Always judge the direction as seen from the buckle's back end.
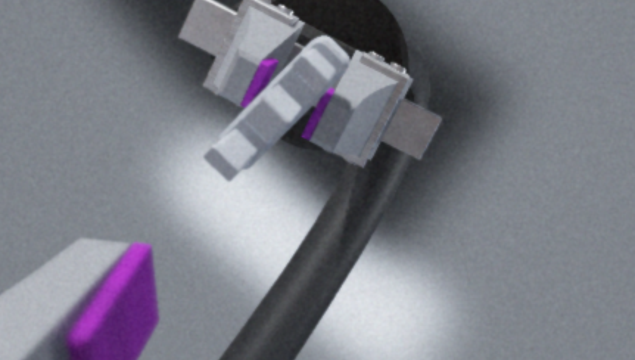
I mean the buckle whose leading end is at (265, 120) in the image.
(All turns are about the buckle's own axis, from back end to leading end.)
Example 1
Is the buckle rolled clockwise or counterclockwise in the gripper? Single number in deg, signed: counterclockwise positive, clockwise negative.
18.0
